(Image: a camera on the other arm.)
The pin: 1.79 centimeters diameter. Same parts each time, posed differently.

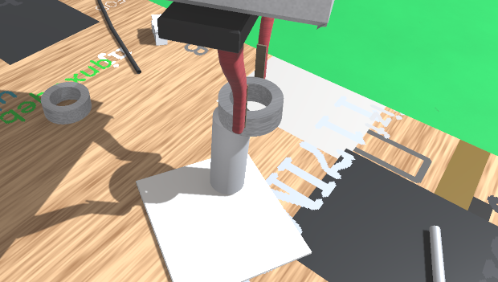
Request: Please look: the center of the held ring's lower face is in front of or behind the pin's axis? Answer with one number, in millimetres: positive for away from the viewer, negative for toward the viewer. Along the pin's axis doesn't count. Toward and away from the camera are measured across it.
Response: -1.4
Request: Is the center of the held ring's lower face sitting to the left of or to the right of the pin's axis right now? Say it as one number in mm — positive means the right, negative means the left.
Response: 7.8
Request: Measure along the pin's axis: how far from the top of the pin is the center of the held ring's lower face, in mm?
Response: 1.0 mm

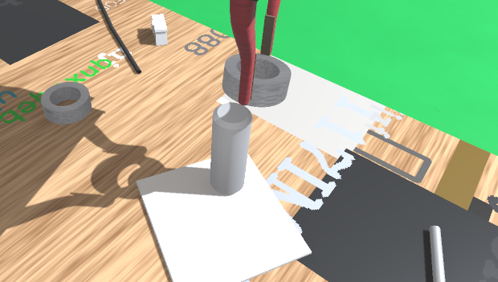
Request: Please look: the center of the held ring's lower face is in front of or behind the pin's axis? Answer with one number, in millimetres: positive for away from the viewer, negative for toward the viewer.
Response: 1.8
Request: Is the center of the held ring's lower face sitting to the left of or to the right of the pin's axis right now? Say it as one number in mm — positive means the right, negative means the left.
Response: 8.4
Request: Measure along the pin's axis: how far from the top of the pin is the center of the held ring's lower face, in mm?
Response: 13.0 mm

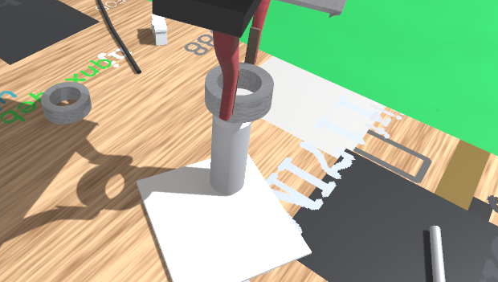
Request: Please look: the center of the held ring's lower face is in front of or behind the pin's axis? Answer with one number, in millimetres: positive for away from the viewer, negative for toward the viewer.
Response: -5.2
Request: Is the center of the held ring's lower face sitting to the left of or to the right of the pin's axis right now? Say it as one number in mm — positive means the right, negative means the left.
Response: 1.9
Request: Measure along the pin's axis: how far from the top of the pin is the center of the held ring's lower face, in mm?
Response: 11.2 mm

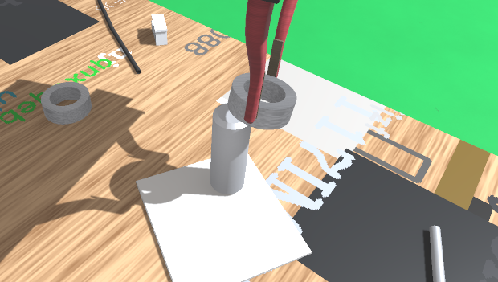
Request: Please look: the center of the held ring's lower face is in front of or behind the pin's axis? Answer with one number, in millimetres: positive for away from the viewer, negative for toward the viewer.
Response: -1.5
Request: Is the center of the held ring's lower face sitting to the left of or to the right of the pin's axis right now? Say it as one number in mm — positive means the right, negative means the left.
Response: 11.3
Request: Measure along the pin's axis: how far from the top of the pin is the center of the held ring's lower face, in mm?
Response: 4.5 mm

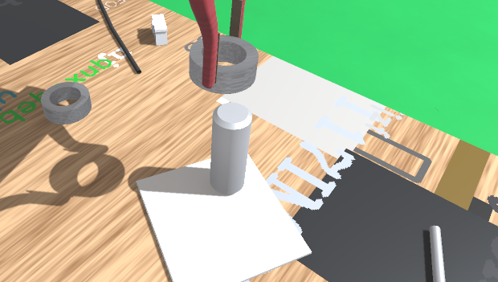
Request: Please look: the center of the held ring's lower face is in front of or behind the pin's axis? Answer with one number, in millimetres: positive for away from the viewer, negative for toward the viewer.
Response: 0.9
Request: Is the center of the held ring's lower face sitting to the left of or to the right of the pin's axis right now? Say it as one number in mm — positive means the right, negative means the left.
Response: -5.6
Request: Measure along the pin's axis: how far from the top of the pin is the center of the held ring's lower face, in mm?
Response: 20.4 mm

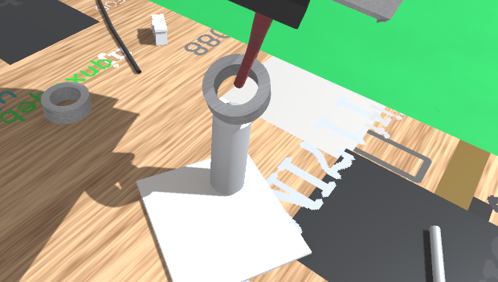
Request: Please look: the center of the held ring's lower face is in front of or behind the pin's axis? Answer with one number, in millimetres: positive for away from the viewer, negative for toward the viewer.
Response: -0.4
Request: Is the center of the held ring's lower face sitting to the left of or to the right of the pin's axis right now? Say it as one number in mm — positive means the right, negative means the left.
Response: 1.8
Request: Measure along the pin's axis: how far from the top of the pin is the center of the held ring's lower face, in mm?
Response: 11.2 mm

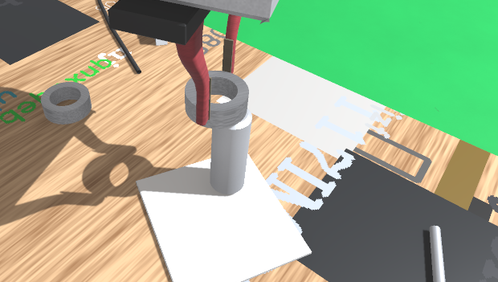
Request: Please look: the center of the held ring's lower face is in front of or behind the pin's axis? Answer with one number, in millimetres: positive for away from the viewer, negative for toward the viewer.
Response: 2.4
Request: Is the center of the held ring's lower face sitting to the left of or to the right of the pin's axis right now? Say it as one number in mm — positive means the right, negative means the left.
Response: -7.6
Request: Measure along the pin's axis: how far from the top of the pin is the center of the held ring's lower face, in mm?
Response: 0.2 mm
